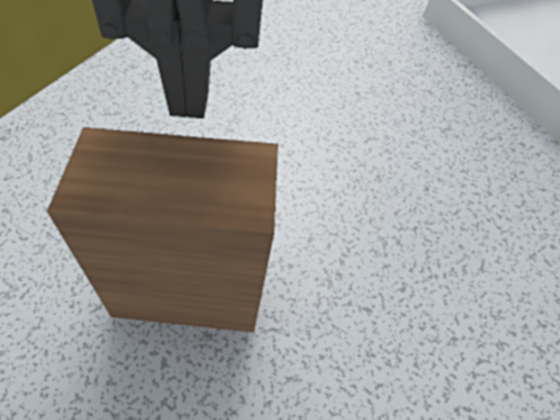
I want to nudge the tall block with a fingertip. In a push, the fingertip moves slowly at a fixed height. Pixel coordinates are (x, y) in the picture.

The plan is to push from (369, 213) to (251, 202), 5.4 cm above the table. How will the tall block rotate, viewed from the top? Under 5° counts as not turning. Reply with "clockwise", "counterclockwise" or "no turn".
counterclockwise
